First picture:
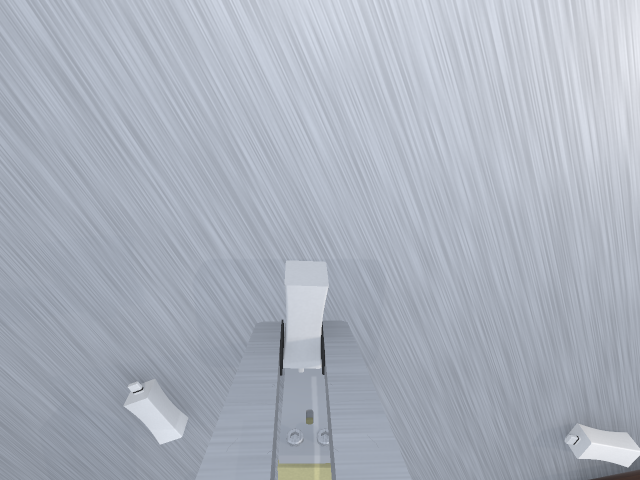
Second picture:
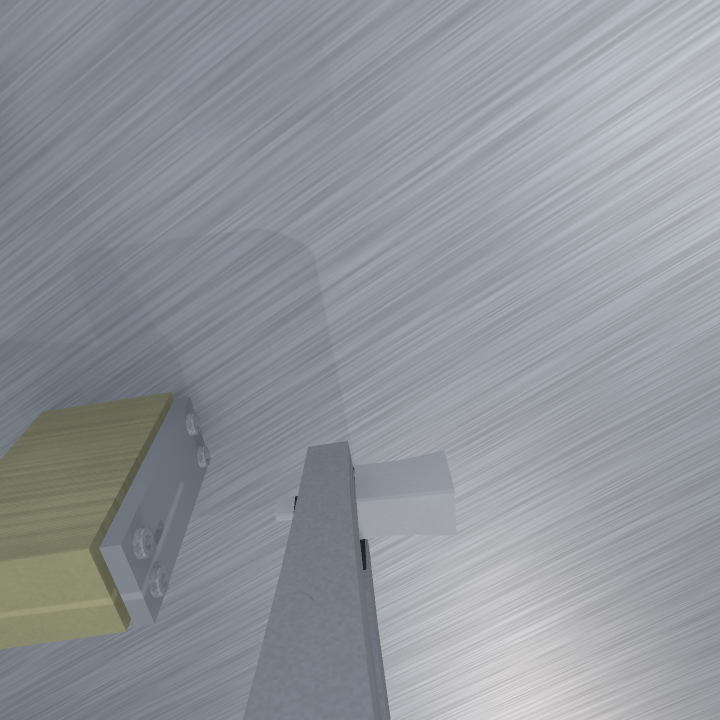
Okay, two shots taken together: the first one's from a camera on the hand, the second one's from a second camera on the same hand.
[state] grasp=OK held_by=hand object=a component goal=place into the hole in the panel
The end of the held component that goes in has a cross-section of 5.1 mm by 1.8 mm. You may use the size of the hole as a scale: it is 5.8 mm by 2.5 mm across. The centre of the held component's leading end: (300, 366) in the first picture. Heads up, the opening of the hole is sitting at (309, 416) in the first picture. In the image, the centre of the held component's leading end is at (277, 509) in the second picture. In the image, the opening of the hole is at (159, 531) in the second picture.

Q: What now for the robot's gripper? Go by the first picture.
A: Tilt the component's back end 3 degrees to the left, pivoting on its tip. Shift the component 2.7 mm to the right and 2.0 mm away from the viewer. Then slide it straight in.
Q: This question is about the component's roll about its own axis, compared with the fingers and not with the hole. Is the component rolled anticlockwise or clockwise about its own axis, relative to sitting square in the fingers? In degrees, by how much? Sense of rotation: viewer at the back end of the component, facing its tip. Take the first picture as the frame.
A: 0 degrees
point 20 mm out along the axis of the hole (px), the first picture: (309, 372)
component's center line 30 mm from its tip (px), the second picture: (433, 493)
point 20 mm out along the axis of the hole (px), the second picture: (258, 516)
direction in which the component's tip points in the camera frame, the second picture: [-0.99, 0.11, 0.02]
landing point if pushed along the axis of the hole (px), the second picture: (152, 527)
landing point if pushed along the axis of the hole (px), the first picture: (301, 421)
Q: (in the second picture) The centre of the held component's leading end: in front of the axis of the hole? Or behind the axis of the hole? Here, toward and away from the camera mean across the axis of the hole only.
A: in front
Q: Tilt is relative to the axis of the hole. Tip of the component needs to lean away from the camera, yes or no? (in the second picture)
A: Yes
